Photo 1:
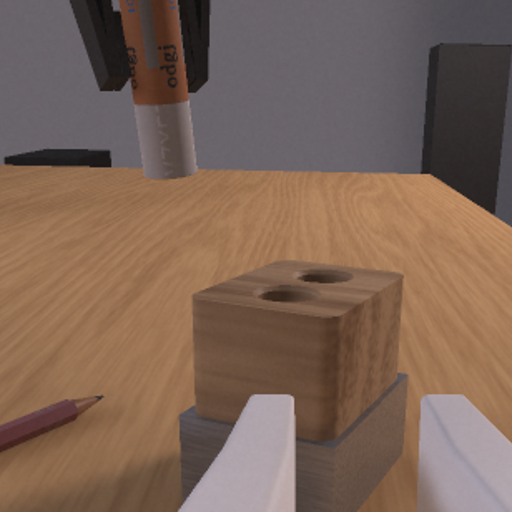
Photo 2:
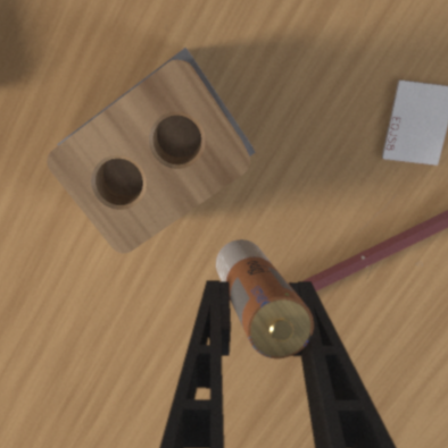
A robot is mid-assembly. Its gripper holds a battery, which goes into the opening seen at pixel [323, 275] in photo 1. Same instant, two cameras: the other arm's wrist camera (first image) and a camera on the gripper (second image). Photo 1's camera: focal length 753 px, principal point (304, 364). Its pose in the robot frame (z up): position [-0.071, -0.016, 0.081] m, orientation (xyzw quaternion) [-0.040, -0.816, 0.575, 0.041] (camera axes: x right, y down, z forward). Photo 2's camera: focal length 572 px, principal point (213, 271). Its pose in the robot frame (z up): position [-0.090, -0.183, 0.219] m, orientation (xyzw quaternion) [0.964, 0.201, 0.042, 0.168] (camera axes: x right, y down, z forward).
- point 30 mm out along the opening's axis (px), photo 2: (103, 203)
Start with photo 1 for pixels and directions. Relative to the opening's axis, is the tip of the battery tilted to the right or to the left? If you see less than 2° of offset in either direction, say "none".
right
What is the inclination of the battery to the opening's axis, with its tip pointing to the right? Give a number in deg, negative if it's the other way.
5
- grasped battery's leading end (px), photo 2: (239, 262)
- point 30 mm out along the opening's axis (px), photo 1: (326, 169)
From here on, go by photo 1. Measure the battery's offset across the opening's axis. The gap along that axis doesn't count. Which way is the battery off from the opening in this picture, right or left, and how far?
Left, 42 mm
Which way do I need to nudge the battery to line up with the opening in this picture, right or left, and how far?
Right, 42 mm
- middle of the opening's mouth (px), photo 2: (118, 182)
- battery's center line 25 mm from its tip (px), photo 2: (257, 290)
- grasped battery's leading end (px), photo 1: (171, 174)
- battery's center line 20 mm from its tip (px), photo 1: (161, 97)
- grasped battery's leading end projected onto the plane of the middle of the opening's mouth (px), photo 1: (174, 275)
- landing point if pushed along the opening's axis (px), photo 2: (235, 235)
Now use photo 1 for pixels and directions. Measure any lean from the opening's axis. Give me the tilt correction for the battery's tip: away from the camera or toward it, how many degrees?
Toward the camera, 5°
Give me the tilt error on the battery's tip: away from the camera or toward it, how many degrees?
Away from the camera, 5°
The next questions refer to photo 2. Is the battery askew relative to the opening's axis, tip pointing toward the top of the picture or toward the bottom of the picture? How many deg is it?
3° down
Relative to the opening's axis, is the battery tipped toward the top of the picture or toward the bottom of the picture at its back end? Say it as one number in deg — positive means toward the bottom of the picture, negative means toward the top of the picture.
-3
